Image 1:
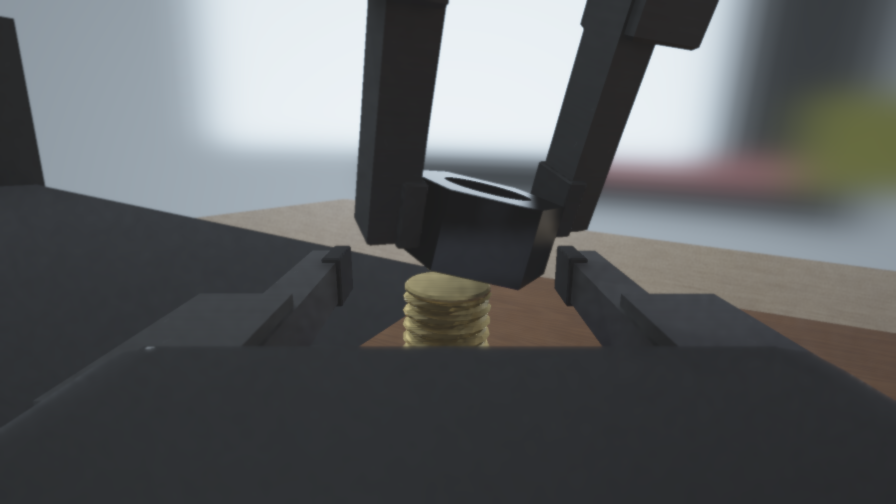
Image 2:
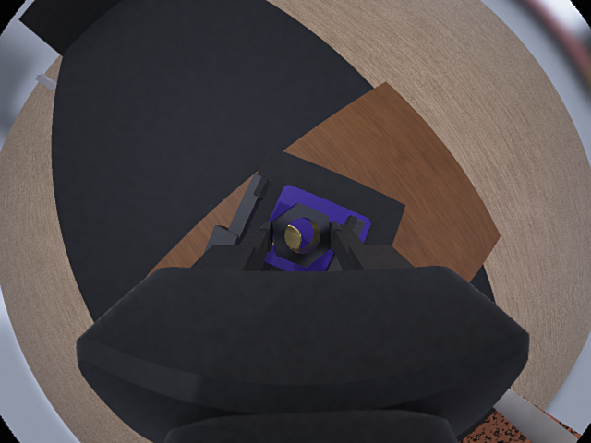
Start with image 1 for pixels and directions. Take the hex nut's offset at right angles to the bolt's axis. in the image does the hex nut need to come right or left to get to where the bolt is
left
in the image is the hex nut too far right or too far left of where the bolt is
too far right
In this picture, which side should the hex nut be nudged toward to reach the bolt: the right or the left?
It should be nudged toward the left.
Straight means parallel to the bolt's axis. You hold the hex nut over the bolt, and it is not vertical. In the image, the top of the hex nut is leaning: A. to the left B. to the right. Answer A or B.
B
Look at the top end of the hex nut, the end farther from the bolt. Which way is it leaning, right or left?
Right
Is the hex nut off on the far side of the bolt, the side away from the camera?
Yes
